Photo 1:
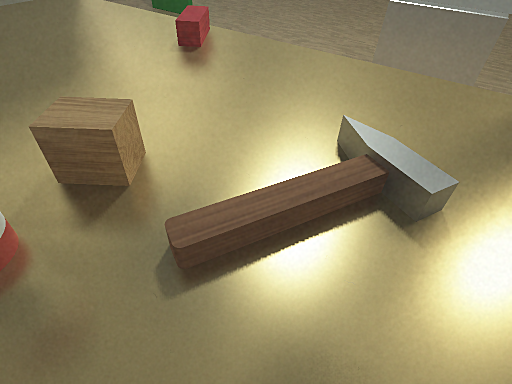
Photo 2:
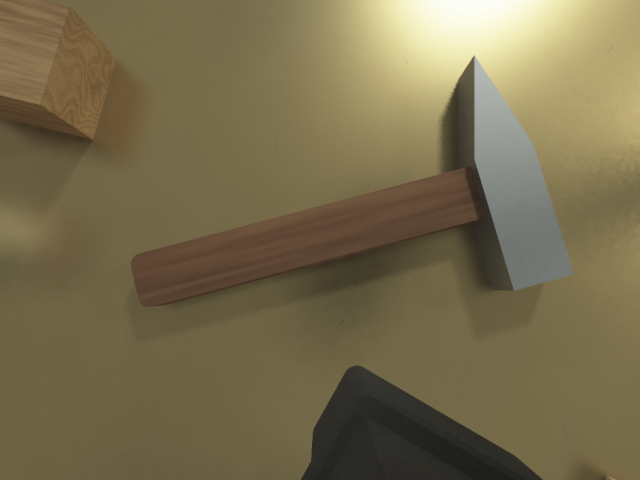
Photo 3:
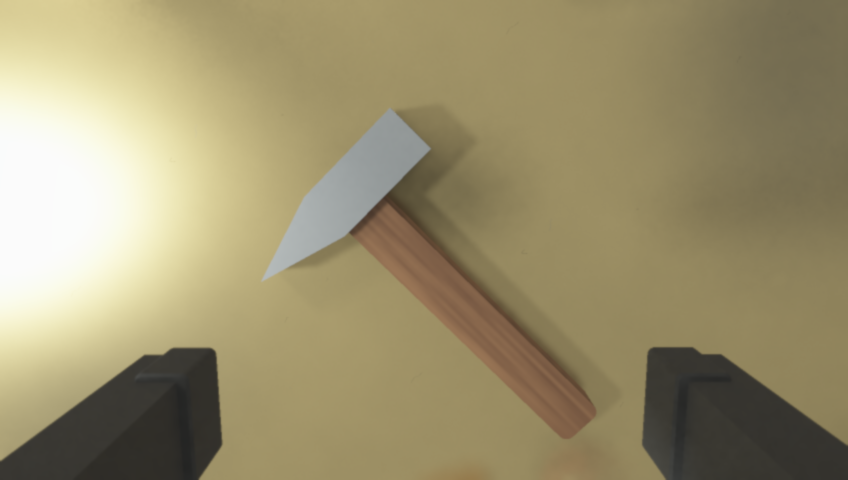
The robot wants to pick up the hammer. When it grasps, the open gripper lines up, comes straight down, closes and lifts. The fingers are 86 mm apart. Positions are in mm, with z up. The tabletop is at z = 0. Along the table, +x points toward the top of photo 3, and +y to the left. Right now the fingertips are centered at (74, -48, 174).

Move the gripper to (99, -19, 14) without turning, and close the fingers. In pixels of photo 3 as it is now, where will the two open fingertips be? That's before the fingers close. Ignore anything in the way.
(277, 202) and (461, 201)

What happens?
It's held firmly, and lifts cleanly.

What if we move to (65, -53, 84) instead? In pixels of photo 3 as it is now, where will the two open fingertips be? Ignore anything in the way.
(324, 317) and (565, 316)

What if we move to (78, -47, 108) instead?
(291, 298) and (565, 297)

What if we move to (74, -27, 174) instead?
(118, 397) and (540, 397)

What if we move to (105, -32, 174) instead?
(130, 252) and (571, 250)

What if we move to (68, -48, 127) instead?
(279, 350) and (582, 350)
